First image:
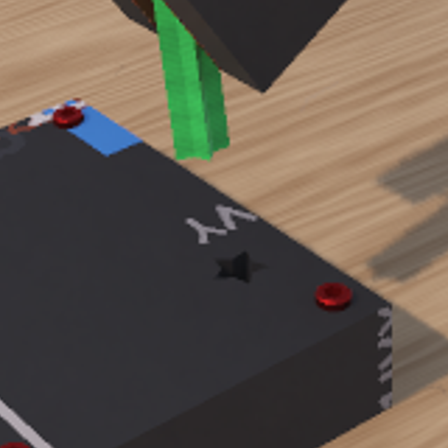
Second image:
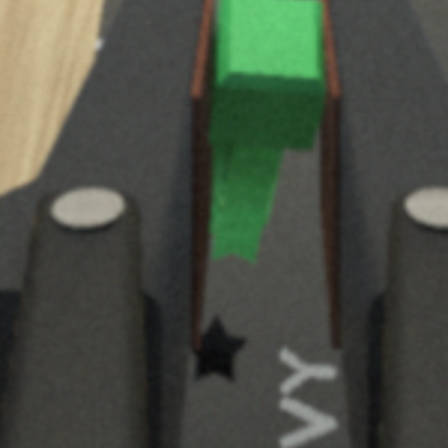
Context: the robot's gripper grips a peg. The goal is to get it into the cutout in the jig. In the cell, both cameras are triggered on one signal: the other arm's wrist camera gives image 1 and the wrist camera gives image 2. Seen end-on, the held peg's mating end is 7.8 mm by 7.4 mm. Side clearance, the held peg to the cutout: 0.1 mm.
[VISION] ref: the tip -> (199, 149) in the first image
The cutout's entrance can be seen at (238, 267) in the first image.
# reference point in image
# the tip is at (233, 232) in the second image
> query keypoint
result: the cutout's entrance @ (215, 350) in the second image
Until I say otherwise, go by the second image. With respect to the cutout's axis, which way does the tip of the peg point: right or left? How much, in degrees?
7 deg left
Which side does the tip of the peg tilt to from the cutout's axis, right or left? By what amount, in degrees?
7 deg left
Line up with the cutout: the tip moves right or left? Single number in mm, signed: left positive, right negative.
2.7
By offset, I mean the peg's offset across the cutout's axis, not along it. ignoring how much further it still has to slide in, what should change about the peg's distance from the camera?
make it closer
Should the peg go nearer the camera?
Yes
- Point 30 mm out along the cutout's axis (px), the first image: (230, 78)
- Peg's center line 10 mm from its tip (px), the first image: (190, 82)
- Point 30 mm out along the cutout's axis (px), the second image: (208, 215)
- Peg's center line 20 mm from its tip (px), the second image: (254, 130)
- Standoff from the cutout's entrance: 19.5 mm
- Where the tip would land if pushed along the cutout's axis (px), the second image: (236, 317)
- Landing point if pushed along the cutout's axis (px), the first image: (206, 270)
